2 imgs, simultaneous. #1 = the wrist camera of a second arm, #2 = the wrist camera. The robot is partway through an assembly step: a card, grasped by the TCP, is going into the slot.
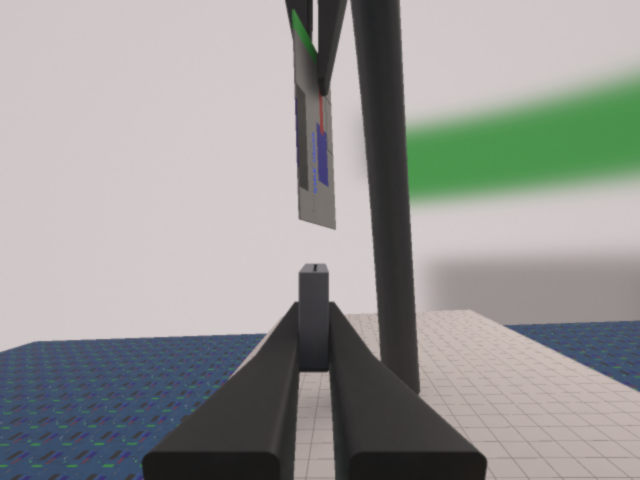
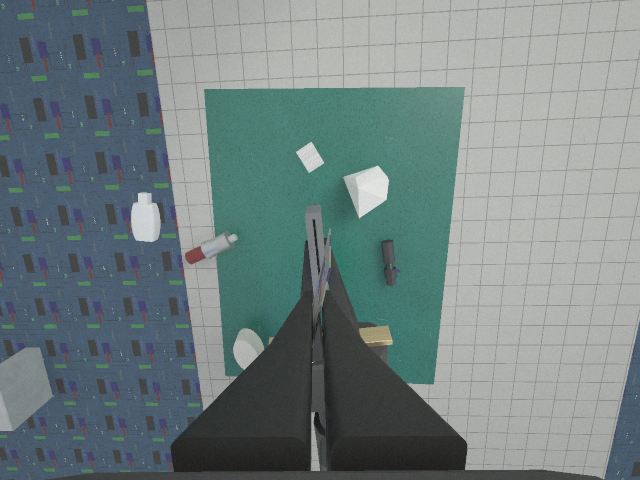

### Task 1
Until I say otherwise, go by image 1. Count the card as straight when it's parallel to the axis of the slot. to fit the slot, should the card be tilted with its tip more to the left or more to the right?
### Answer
left
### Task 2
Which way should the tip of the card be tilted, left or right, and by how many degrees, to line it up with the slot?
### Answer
Left, 2 degrees
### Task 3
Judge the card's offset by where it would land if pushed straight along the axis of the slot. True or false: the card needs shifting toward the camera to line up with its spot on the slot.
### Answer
False
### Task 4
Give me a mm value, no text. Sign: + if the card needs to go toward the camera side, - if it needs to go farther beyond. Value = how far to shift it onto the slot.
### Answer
-1.4
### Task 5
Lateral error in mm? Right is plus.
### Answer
2.5 mm
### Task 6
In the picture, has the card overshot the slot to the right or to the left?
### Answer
It has overshot to the right.
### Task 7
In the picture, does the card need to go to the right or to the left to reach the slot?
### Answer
It needs to go to the left.
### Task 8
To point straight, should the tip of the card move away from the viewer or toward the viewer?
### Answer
away
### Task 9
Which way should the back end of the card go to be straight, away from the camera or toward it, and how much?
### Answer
Toward the camera, 2 degrees.
